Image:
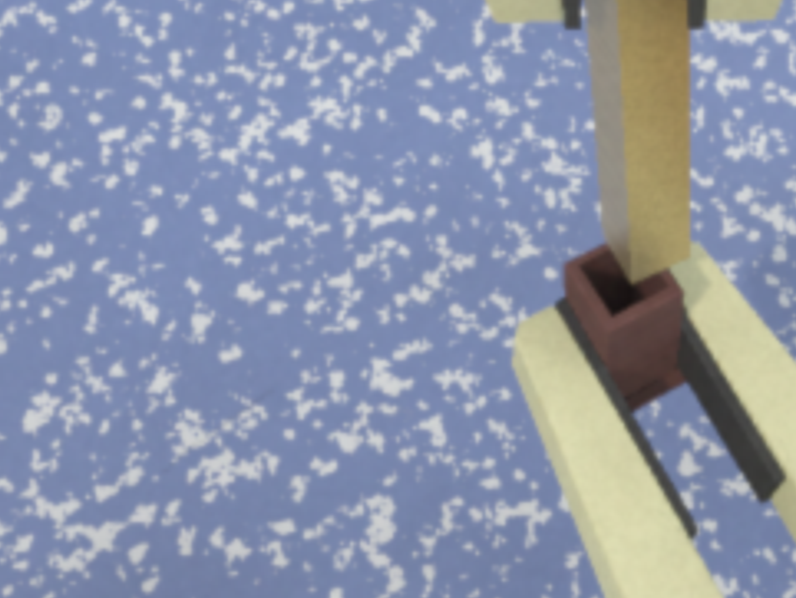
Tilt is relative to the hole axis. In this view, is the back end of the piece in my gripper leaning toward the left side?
Yes
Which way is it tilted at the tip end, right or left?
right
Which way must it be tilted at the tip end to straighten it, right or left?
left
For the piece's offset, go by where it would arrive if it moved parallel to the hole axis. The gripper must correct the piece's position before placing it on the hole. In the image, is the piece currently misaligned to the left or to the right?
To the right
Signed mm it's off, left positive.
-2.5 mm
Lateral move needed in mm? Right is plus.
-2.5 mm
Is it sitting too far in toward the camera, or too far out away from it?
Too far out away from it
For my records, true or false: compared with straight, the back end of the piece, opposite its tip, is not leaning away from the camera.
False
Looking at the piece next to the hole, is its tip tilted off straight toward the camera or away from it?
Its tip is tilted off toward the camera.
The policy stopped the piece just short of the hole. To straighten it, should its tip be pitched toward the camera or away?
Its tip should be pitched away from the camera.
